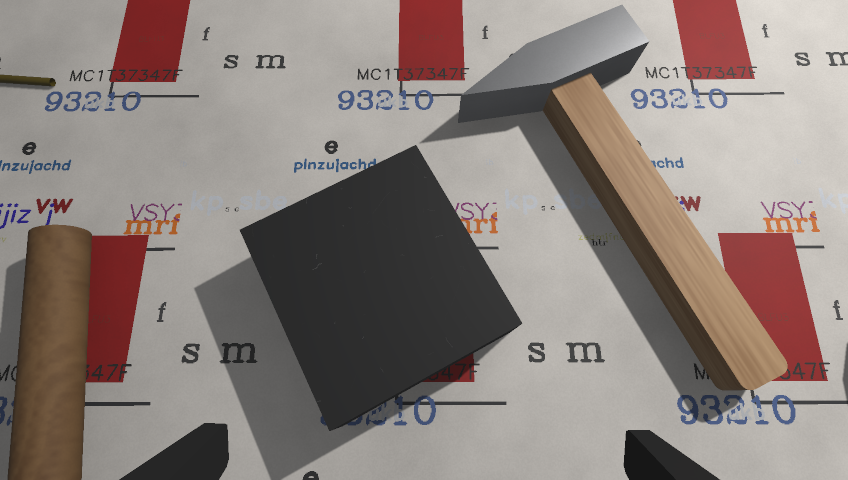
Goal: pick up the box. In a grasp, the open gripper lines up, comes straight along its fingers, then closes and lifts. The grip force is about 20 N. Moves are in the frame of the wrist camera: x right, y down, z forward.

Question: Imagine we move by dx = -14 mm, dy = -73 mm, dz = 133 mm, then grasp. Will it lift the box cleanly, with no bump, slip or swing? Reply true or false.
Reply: false

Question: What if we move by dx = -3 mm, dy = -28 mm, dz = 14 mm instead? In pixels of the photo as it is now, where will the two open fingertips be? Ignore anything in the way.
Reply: [241, 290] and [585, 295]

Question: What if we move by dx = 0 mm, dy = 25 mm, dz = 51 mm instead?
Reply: [296, 454] and [554, 458]

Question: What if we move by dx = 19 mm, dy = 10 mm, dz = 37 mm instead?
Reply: [354, 421] and [639, 425]

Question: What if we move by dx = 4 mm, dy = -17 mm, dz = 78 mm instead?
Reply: [327, 302] and [545, 305]
